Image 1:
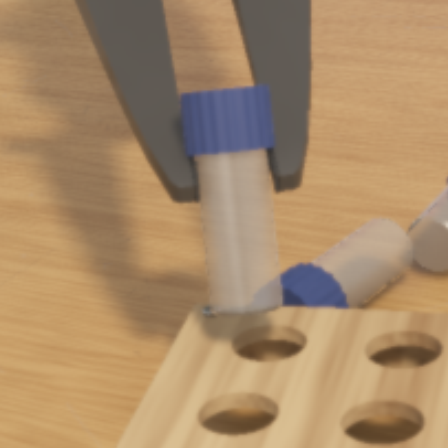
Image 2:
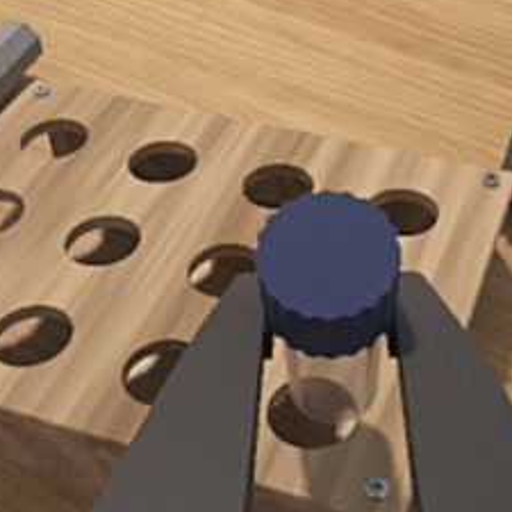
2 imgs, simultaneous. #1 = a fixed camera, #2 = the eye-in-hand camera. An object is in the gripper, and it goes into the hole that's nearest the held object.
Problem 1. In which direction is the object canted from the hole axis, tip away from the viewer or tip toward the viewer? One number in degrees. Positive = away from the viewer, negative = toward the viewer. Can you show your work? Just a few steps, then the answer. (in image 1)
If it were straight, the object would be seen about 63° from end-on
It's seen about 82° from end-on
Its back end leans 82 - 63 = 19° away from the viewer, so its tip points toward the viewer
Answer: -19

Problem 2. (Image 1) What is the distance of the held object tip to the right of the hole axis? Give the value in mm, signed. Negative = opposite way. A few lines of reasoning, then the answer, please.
Tip at [247, 310], hole at [269, 343]
Gap along the axis ≈ 8.6 mm
Pushed straight in, it lands at [250, 344]
Its miss has a component of 19.0 px to the left
Scale that way ≈ 4.39 px/mm
Offset = 19.0 / 4.39 = 4.3 mm
Answer: -4.3
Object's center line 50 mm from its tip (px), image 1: [224, 90]
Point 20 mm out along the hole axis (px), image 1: [261, 262]
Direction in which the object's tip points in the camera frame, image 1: [0.10, 0.99, -0.05]
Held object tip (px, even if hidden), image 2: [334, 383]
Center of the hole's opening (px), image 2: [311, 411]
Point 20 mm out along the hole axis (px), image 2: [308, 340]
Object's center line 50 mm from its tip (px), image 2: [327, 253]
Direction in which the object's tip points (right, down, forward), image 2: [0.04, 0.47, 0.88]
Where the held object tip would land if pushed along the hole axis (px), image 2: [334, 412]

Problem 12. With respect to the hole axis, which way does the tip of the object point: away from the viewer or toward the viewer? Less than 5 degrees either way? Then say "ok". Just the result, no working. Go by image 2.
Away

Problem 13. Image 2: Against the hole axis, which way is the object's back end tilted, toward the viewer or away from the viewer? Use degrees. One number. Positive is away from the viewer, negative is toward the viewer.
-19
